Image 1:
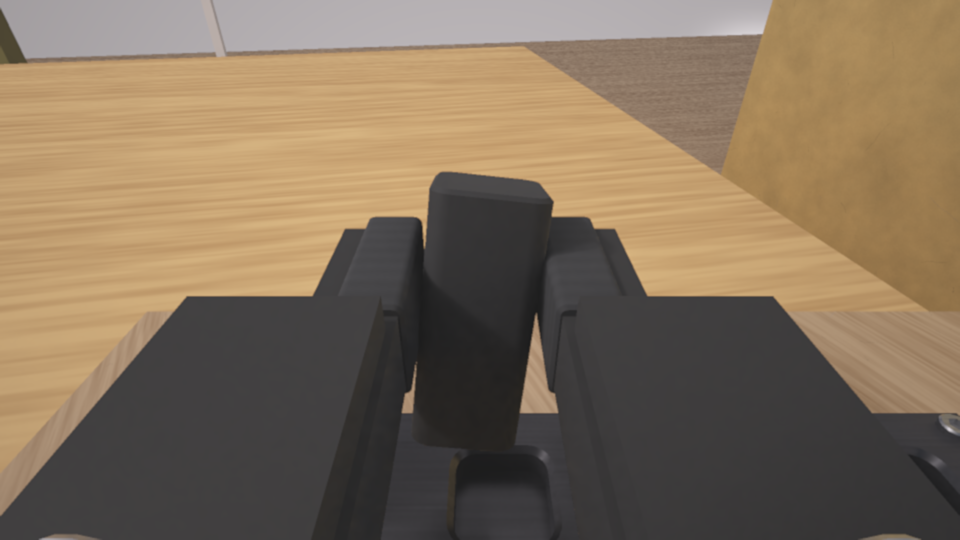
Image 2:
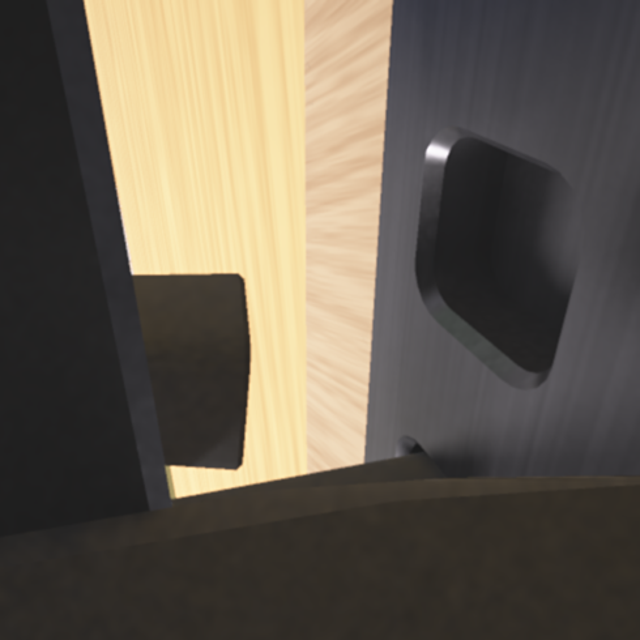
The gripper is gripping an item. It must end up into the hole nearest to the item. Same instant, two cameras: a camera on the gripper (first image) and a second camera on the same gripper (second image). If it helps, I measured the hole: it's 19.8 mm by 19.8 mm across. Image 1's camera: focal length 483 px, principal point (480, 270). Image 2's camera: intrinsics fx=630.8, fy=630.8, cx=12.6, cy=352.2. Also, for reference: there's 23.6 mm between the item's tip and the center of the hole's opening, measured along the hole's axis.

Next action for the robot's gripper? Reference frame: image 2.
Tilt the item's back end 14 degrees toward the bottom of the picture and 8 degrees nearer to the camera, pivoting on its tip. Move the item 6 mm toward the top of the picture and 4 mm nearer to the camera. Then push it straight in.
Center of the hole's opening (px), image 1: (503, 492)
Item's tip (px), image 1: (463, 417)
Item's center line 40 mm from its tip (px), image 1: (490, 191)
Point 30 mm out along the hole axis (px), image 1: (507, 391)
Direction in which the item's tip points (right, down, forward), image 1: [-0.11, 0.94, 0.33]
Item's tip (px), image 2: (243, 370)
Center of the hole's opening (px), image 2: (481, 256)
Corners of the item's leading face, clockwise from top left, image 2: (244, 270), (252, 352), (242, 475), (236, 383)
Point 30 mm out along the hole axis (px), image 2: (176, 323)
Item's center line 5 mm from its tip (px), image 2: (195, 368)
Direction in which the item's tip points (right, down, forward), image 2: [0.96, 0.02, -0.28]
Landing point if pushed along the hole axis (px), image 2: (473, 322)
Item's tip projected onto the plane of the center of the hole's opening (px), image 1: (466, 494)
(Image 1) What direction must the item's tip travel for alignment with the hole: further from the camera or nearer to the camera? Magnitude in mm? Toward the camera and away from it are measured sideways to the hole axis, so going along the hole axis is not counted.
Further, 1 mm
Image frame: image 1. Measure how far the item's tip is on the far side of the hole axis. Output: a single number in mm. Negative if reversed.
-1
